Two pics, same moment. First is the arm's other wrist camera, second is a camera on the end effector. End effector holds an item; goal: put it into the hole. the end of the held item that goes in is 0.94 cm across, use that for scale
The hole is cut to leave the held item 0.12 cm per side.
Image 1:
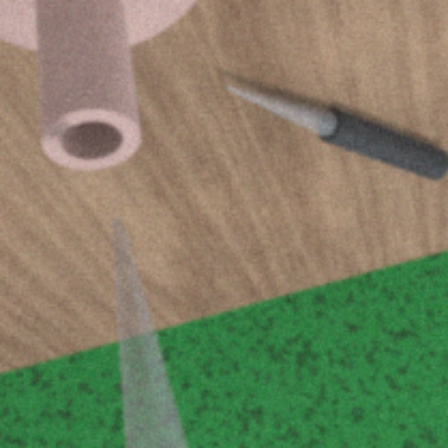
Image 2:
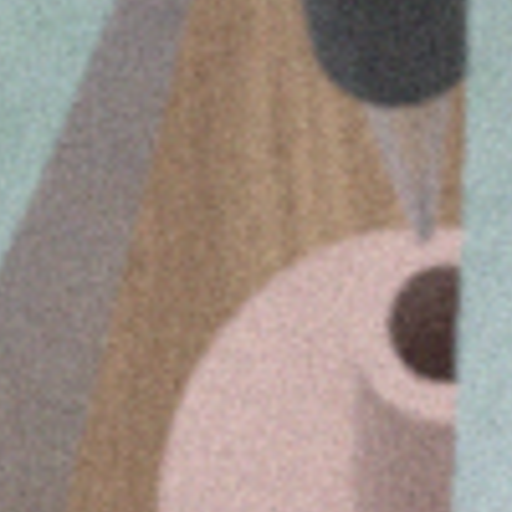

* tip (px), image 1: (117, 221)
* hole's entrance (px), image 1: (91, 140)
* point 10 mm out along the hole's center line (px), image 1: (95, 183)
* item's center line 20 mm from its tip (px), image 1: (133, 315)
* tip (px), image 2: (423, 233)
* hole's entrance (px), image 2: (446, 323)
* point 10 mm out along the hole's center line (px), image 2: (450, 284)
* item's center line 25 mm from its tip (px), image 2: (411, 135)
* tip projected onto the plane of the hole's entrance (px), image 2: (417, 307)
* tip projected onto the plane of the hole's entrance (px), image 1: (109, 142)

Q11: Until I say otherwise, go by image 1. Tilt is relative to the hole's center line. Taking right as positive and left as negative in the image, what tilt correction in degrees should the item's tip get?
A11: 3°

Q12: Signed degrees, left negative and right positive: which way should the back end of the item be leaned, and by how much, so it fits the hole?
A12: -3°

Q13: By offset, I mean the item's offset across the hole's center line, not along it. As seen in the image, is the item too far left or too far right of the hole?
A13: Too far right

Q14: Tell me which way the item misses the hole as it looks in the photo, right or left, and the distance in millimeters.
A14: Right, 3.2 millimeters

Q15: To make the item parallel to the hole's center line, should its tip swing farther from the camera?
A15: no

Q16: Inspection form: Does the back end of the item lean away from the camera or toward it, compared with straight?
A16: The back end leans 5° toward the camera.

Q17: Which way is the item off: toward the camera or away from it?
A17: Away from the camera, 0.9 mm.

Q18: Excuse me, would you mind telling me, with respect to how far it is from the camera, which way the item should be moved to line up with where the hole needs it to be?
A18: Nearer the camera
